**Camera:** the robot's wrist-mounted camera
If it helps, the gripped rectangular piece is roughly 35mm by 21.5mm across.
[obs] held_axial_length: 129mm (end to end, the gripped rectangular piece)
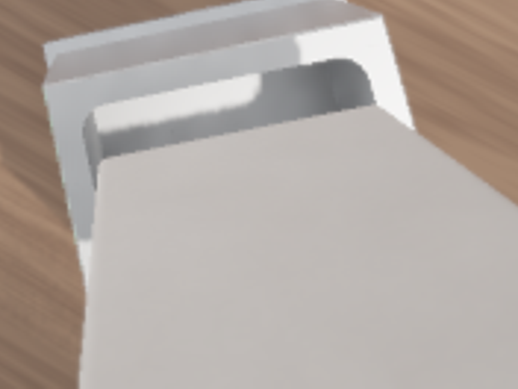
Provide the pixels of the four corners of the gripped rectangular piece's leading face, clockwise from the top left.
(107, 166), (375, 113), (424, 286), (146, 338)

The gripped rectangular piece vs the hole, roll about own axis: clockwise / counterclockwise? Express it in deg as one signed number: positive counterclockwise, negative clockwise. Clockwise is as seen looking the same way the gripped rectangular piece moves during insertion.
0

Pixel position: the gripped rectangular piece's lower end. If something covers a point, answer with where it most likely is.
(261, 225)

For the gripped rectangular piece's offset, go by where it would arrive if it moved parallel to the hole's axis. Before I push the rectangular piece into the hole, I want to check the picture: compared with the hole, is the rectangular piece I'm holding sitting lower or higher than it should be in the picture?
lower

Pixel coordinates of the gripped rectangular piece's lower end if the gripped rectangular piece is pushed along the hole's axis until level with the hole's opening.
(245, 190)

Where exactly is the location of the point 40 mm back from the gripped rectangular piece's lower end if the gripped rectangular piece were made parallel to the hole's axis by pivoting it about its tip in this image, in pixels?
(318, 346)

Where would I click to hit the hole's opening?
(243, 182)

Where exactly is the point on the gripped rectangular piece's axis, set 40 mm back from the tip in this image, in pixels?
(318, 348)

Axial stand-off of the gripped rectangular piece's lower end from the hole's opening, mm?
Unclear when looking along the axis: roughly 10 to 28 mm. A look from the side would settle it.

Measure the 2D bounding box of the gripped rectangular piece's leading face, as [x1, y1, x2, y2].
[107, 113, 424, 338]
